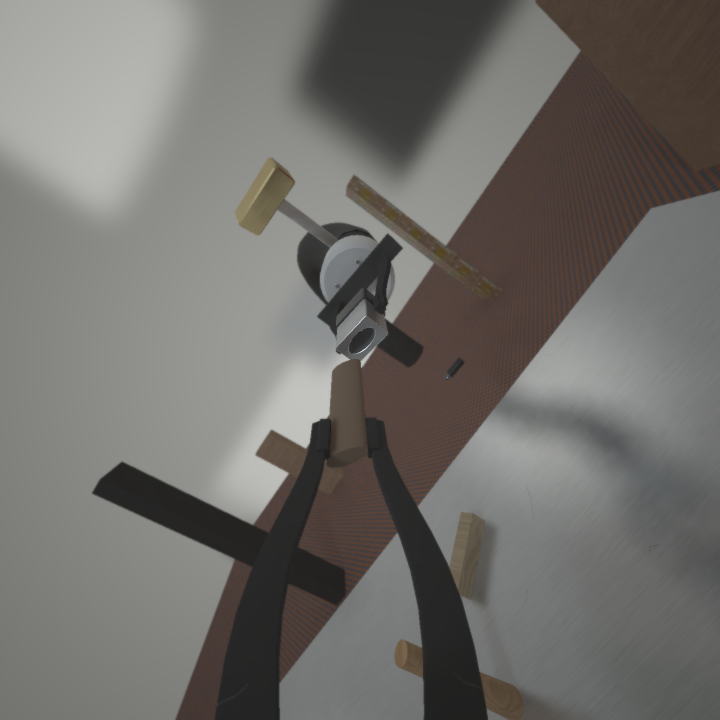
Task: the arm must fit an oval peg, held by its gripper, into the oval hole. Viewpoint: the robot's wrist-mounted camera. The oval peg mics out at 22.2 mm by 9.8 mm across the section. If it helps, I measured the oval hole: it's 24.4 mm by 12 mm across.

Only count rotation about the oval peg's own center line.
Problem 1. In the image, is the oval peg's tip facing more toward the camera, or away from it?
Away
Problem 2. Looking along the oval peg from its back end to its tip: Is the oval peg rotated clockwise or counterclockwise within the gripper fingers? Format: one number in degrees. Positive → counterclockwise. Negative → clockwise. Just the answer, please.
29
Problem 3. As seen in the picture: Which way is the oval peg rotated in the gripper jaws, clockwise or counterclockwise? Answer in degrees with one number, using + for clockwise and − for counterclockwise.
-29
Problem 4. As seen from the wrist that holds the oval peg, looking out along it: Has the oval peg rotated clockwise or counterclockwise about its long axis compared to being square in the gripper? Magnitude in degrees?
29° counterclockwise
